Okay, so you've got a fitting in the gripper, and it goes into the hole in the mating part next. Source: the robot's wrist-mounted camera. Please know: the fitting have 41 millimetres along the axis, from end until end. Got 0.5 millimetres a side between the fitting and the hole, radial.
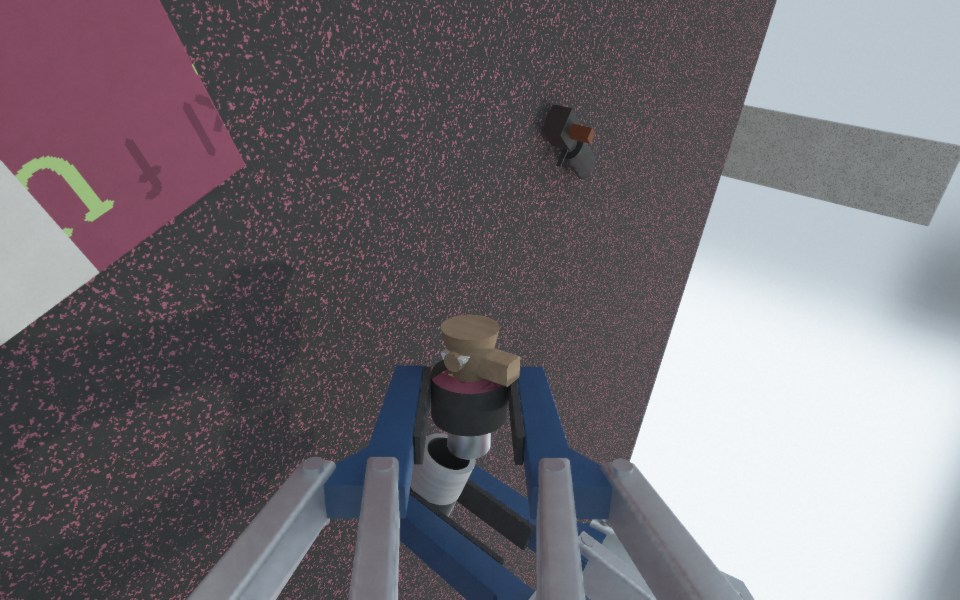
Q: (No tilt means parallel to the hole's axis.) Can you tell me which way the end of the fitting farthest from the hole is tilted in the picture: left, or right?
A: Left
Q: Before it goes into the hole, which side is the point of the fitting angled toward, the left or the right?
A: It's angled toward the right.
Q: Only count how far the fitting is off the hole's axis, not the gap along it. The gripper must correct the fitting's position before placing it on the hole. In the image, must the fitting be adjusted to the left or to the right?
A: To the left
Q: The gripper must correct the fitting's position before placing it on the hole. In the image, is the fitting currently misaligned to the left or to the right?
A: To the right
